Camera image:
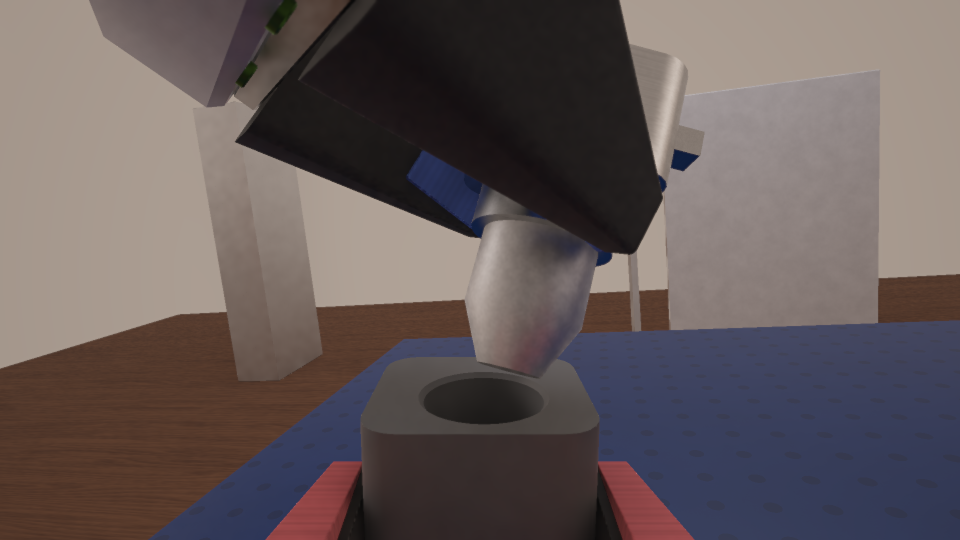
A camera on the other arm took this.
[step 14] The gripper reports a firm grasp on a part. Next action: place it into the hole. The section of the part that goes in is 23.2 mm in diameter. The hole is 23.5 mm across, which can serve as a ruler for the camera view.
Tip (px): (508,370)
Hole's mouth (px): (483,394)
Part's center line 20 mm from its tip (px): (533,270)
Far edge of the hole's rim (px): (485,373)
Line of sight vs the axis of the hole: 67 degrees
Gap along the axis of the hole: 6.0 mm
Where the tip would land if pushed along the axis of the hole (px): (508,400)
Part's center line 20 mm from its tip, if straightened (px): (509,265)

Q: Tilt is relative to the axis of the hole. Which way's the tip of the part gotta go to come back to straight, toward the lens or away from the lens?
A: Away

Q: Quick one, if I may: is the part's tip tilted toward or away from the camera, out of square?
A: Toward

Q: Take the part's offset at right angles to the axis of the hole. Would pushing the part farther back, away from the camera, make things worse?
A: No

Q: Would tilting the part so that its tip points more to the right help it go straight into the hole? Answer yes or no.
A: yes

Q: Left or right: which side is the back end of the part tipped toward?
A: Right

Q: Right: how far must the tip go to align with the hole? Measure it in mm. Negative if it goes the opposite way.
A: -4.7

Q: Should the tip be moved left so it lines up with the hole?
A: Yes
